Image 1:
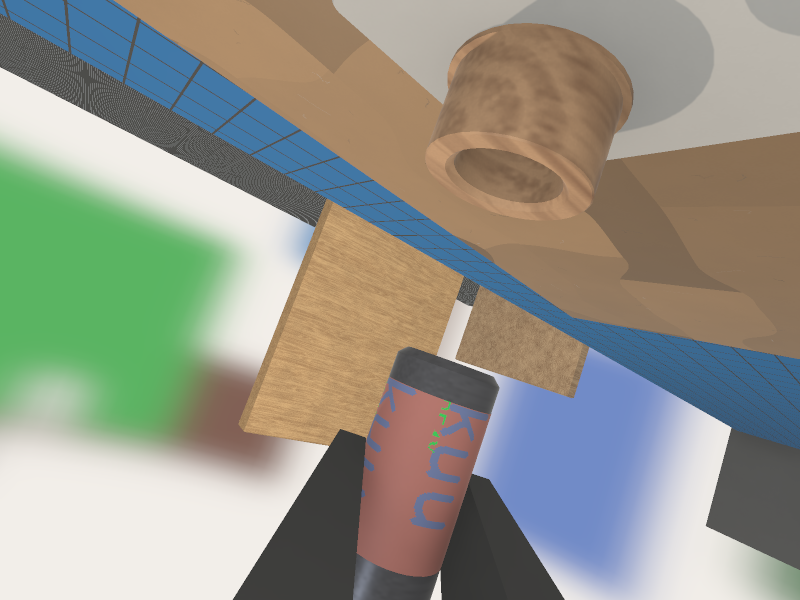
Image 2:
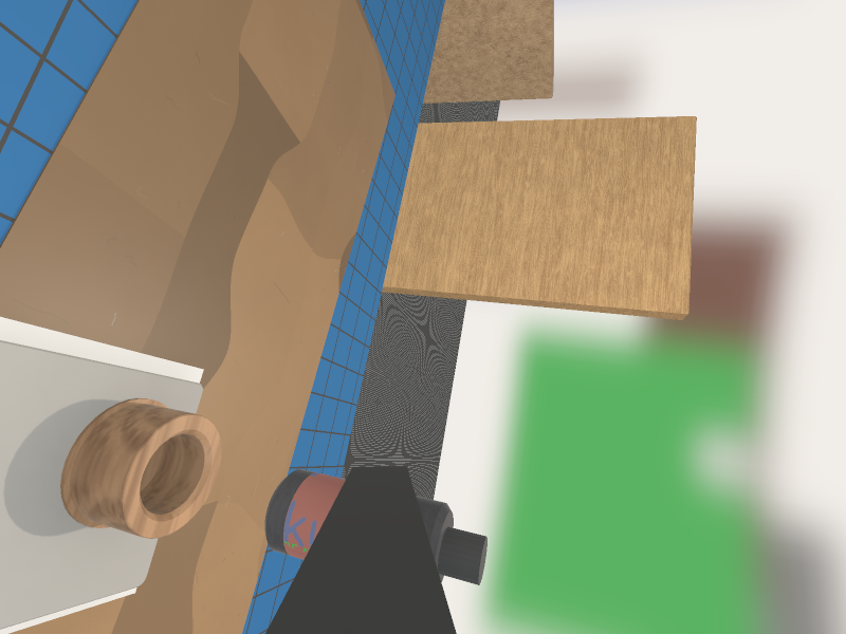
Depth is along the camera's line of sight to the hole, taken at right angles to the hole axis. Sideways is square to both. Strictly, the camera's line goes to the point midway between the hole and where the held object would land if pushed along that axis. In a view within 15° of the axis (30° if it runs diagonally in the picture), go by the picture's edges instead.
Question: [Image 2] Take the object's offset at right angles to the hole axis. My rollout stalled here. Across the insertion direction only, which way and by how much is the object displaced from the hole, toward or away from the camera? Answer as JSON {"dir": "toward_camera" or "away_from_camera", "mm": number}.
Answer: {"dir": "toward_camera", "mm": 3.1}

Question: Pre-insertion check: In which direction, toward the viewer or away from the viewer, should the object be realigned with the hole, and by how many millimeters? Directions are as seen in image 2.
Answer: Away from the viewer, 3.1 mm

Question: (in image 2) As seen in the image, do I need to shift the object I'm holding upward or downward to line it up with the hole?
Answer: upward
